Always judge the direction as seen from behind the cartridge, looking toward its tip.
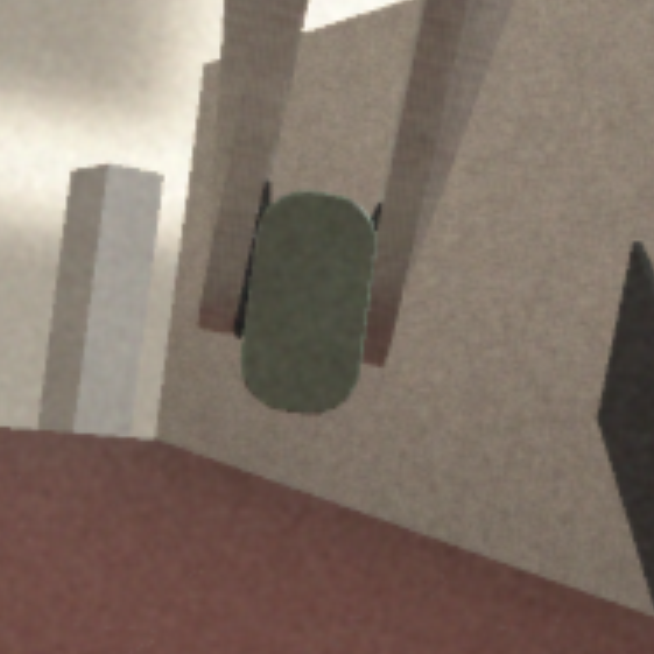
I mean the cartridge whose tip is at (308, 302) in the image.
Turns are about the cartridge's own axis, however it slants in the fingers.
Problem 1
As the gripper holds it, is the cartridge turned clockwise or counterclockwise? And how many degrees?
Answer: 4° clockwise
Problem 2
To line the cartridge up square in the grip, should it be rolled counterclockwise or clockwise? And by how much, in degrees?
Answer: 4° counterclockwise
